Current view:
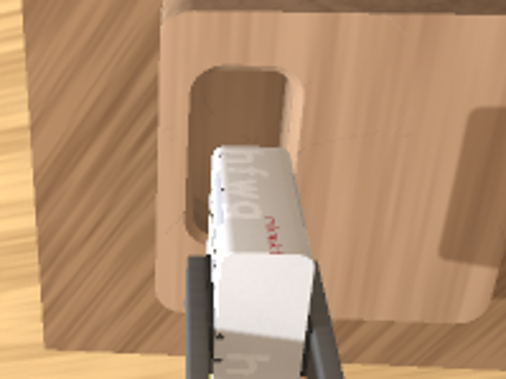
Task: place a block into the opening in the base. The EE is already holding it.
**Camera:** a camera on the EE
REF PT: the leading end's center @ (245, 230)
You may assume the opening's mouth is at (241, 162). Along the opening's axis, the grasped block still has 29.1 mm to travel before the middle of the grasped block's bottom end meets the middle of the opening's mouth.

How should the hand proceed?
Move the block 0.0025 m to the far side. Then slide it straight in.
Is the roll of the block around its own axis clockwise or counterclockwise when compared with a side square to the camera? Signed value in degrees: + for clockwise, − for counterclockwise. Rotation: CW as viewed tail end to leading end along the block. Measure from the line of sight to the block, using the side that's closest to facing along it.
9.1
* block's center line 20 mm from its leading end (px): (253, 298)
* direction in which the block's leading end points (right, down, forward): [0.08, -0.49, 0.87]
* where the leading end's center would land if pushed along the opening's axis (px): (236, 153)
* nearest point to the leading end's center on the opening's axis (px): (250, 240)
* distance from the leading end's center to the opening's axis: 0.0026 m
